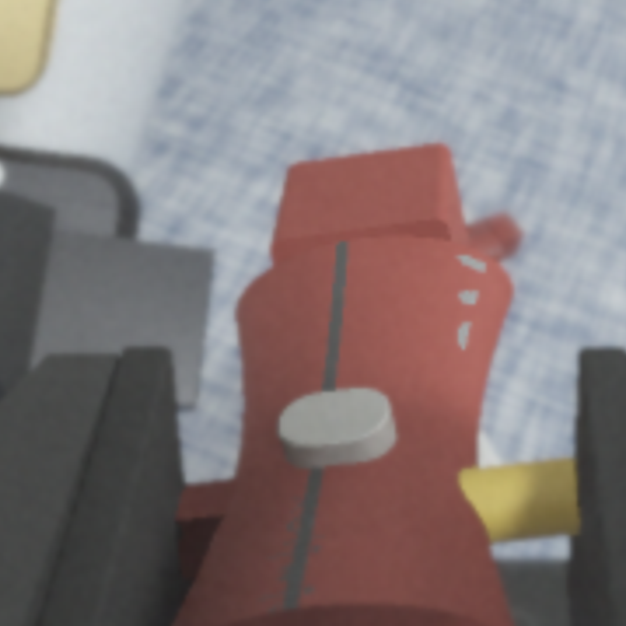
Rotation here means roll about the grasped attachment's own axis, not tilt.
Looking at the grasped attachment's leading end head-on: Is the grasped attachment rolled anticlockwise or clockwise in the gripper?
clockwise
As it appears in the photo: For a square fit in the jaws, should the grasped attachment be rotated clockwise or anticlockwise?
clockwise
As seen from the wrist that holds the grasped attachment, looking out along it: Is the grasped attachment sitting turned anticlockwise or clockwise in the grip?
anticlockwise
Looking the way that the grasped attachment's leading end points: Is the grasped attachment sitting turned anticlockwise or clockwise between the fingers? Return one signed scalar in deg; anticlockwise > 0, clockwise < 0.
10
